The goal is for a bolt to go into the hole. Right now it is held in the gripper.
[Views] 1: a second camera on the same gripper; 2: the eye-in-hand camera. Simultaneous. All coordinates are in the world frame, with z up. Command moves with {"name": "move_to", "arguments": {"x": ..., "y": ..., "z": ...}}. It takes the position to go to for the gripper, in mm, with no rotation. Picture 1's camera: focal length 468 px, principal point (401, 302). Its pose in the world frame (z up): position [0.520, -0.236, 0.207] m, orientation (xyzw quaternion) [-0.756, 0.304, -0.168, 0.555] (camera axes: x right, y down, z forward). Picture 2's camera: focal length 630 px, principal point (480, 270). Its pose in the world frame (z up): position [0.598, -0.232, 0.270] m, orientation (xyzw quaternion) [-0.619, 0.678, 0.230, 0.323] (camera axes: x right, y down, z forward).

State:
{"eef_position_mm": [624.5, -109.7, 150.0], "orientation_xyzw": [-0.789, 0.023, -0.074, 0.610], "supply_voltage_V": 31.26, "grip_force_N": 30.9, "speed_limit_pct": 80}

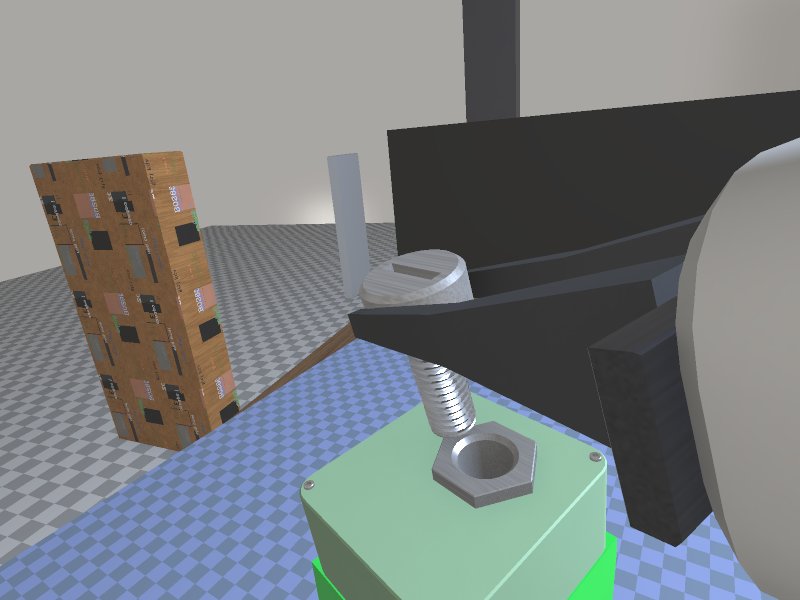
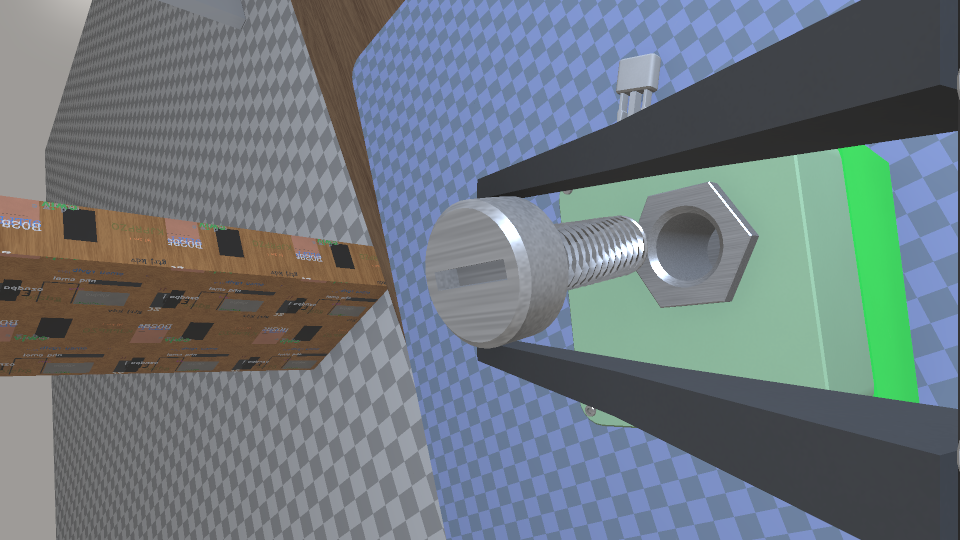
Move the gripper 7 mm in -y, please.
{"name": "move_to", "arguments": {"x": 624.5, "y": -116.7, "z": 150.0}}

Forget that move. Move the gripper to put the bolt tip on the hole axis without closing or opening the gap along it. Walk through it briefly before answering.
Now at [624.5, -109.7, 150.0]
Move by [-3.4, -18.9, -0.3]
x: 624.5 - 3.4 = 621.1
y: -109.7 - 18.9 = -128.6
z: 150.0 - 0.3 = 149.7
Answer: {"name": "move_to", "arguments": {"x": 621.1, "y": -128.6, "z": 149.7}}
